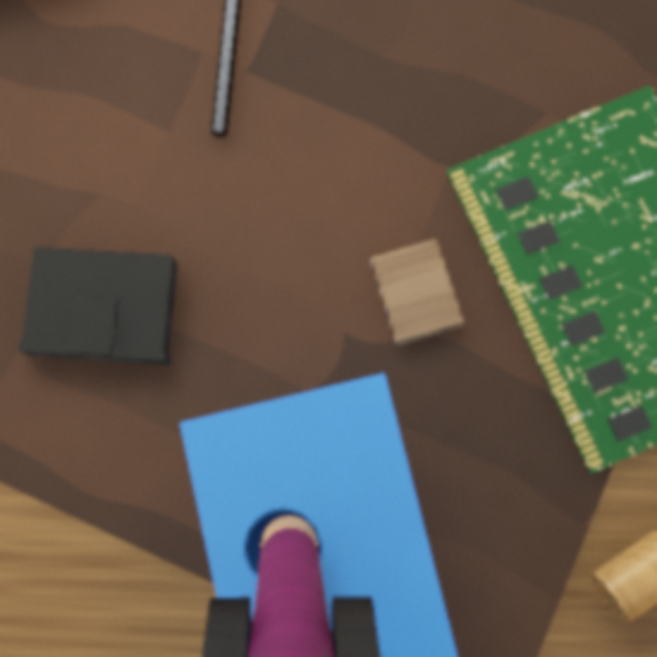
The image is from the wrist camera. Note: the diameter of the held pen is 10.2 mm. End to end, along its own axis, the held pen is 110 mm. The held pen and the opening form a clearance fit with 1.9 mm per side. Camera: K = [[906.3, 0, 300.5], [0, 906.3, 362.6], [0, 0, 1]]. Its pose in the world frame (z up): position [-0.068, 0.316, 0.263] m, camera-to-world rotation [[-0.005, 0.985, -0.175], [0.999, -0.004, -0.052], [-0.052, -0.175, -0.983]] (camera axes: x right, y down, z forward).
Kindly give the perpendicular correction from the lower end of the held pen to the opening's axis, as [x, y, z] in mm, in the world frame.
[1.1, -1.3, 0.0]
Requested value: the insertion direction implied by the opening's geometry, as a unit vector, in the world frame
[0.00, 0.00, -1.00]
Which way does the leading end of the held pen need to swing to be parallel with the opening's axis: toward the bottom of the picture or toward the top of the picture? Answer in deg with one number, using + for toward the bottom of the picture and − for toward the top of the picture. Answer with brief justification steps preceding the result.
Leading end at [289, 542]
50 mm back along its center line: [290, 625]
If it were straight, that would be at [265, 550]
The difference has a component of 75.8 px toward the bottom of the picture
At about 7.72 px/mm, that's 75.8 / 7.72 = 9.8 mm
Its rear end leans asin(9.8 / 50) = 11° that way, so its leading end points toward the top of the picture
=> +11
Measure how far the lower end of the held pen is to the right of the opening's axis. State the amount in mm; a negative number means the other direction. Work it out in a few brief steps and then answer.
Leading end at [289, 542], opening at [282, 548]
Gap along the axis ≈ 1.1 mm
Pushed straight in, it lands at [289, 542]
Its miss has a component of 7.1 px to the right
Scale that way ≈ 5.28 px/mm
Offset = 7.1 / 5.28 = 1.3 mm
=> +1.3
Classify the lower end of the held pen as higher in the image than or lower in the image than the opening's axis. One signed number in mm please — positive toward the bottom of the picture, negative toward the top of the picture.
-1.1
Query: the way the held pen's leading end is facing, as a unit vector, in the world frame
[-0.20, -0.07, -0.98]
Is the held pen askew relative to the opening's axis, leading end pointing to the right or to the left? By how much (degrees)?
4° left
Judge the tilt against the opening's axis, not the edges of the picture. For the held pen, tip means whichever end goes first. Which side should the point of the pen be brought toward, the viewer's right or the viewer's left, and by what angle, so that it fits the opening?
The viewer's right, 4°
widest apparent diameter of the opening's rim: 75 px
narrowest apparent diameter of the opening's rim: 73 px
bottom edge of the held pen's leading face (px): [289, 564]
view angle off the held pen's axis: 12°
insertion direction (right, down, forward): [0.05, 0.17, 0.98]
